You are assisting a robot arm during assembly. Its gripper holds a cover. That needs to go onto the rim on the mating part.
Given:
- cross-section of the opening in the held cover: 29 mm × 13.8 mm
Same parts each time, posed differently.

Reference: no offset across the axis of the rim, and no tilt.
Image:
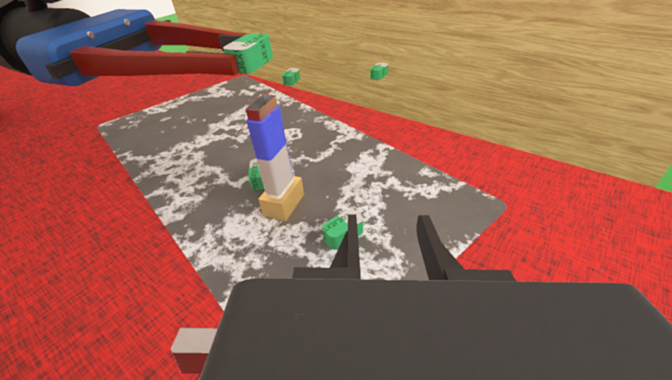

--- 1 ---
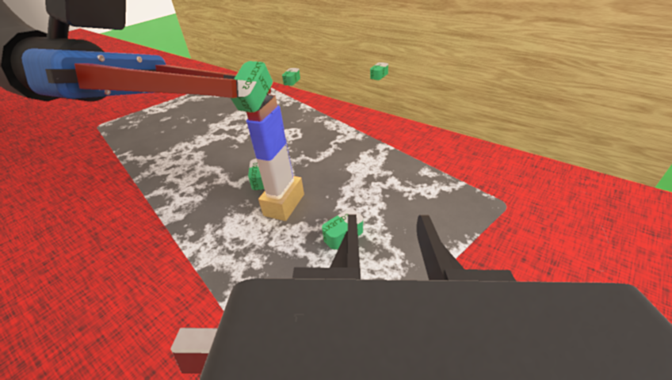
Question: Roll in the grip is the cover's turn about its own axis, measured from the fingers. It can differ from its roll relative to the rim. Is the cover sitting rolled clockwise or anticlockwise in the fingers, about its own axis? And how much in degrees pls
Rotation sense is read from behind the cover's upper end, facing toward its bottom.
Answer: 0°
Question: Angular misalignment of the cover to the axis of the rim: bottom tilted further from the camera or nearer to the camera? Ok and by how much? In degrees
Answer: further, 17°
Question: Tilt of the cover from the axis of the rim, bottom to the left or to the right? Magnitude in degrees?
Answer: right, 12°
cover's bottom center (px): x=255, y=94
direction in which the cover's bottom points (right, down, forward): [0.19, 0.48, 0.86]

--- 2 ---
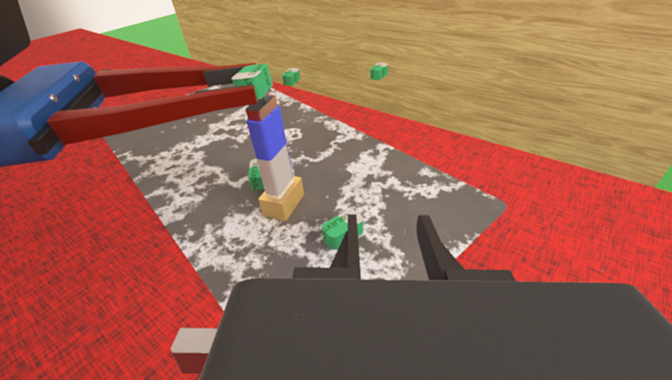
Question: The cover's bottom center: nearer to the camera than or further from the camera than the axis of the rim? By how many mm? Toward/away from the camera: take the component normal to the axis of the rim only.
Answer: further, 2.0 mm
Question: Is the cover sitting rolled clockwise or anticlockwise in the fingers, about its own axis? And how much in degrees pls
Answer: clockwise, 15°
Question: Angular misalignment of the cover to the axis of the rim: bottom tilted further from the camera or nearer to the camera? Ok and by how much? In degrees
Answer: nearer, 6°
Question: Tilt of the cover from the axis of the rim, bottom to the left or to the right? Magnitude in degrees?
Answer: right, 3°
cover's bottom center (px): x=256, y=92
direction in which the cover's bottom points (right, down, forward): [0.14, 0.80, 0.58]

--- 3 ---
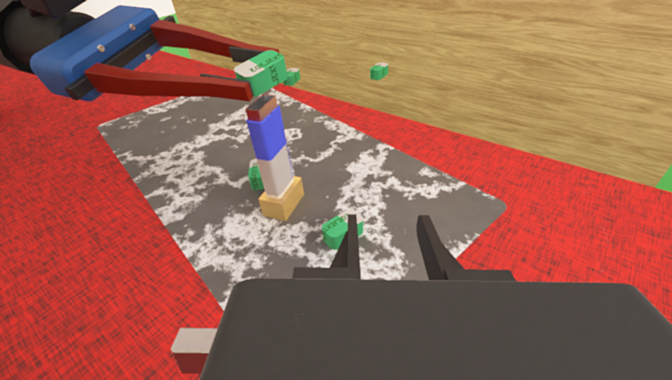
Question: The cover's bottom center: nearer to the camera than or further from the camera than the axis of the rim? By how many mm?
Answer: nearer, 2.6 mm
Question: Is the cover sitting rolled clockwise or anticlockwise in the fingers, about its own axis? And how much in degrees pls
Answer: clockwise, 24°
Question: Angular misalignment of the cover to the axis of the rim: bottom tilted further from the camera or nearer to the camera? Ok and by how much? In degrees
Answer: further, 10°
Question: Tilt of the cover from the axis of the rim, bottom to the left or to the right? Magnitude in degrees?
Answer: right, 2°
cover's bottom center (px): x=264, y=83
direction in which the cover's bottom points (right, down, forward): [0.06, 0.63, 0.78]

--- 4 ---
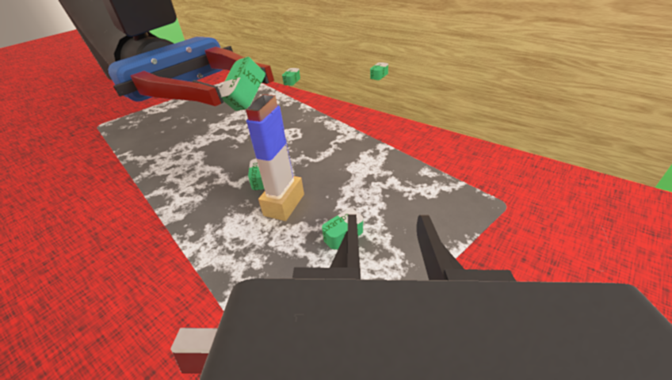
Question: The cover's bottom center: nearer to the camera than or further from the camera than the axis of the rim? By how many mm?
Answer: nearer, 2.4 mm
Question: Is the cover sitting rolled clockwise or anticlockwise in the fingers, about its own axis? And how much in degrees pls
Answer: anticlockwise, 16°
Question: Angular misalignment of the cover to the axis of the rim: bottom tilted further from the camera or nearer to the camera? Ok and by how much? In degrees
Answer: further, 8°
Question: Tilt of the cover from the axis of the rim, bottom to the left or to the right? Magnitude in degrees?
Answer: right, 32°
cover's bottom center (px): x=249, y=91
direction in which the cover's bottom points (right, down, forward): [0.54, 0.44, 0.72]
